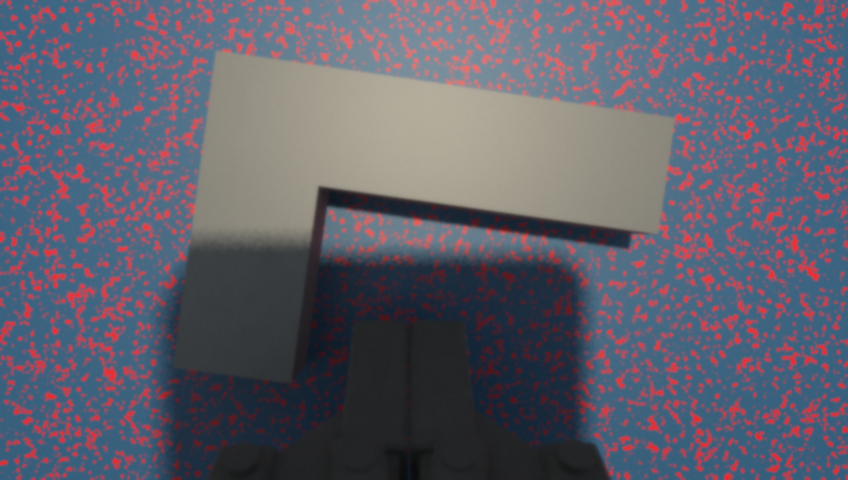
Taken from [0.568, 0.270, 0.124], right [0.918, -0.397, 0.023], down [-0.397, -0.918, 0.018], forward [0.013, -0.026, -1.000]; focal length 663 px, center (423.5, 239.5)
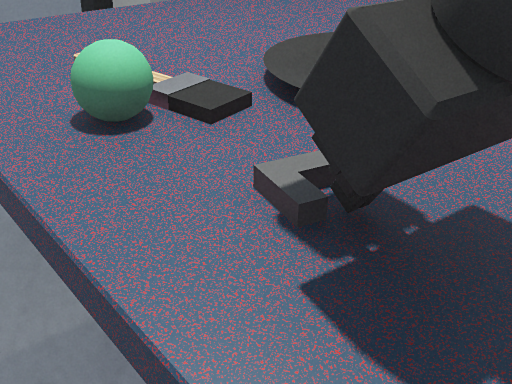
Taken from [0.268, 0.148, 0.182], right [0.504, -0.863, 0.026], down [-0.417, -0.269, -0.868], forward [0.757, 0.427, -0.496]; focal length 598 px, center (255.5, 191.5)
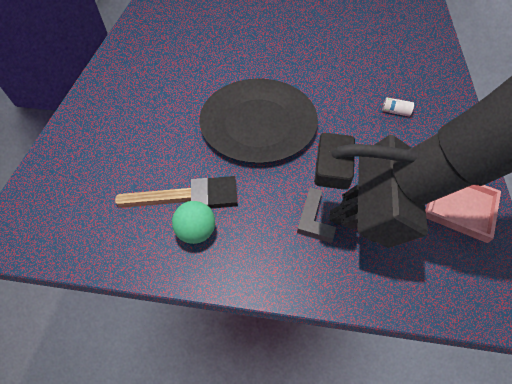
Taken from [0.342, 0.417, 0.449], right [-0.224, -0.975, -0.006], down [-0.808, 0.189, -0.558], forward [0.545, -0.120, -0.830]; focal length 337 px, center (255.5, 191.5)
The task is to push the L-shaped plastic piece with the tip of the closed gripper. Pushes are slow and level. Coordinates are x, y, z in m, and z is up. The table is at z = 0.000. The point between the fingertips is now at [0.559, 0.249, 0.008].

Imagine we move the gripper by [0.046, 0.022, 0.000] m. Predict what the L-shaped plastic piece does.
It slides, and turns counterclockwise by about 25° (seen from above).
